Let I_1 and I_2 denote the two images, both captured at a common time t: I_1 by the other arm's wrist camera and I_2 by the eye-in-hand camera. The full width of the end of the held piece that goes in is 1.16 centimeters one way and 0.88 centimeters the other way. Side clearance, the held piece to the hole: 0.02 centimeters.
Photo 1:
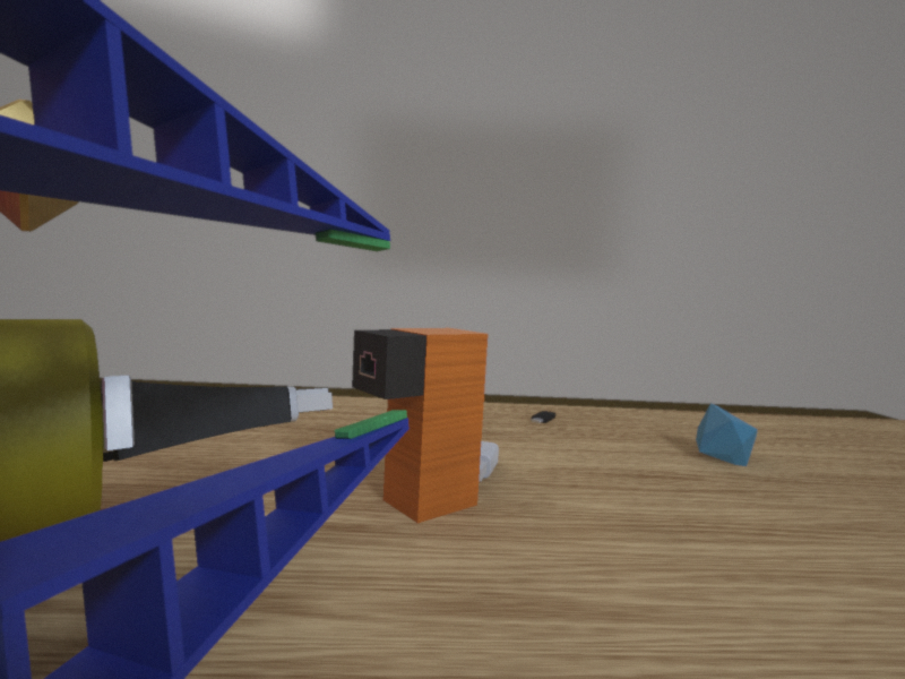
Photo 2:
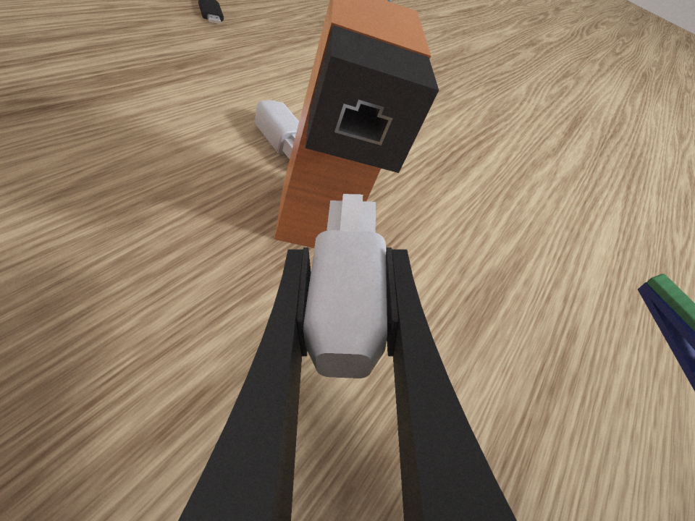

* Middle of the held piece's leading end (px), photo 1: (326, 401)
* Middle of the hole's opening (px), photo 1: (367, 366)
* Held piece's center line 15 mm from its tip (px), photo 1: (291, 405)
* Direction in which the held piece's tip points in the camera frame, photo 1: [0.81, -0.01, 0.59]
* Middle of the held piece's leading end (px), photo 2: (352, 210)
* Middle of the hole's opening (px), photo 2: (363, 125)
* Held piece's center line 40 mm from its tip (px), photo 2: (345, 340)
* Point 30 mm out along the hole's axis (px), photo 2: (366, 195)
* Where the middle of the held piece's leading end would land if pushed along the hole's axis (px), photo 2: (352, 166)
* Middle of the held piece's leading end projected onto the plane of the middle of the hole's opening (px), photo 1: (367, 397)
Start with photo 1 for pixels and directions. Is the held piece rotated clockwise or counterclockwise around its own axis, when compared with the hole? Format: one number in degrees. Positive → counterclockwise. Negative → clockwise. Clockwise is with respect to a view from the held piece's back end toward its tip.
+17
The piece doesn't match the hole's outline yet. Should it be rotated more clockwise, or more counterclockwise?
It should be rotated more clockwise.
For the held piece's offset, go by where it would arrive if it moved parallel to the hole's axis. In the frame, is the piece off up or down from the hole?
down
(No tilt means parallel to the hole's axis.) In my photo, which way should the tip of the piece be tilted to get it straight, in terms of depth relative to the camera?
Away from the camera
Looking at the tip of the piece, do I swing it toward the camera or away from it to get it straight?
Away
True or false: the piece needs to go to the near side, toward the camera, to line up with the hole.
True
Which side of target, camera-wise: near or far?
Far.
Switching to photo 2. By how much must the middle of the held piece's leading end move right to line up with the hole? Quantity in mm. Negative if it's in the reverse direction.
+3.4
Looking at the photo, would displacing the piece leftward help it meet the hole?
No
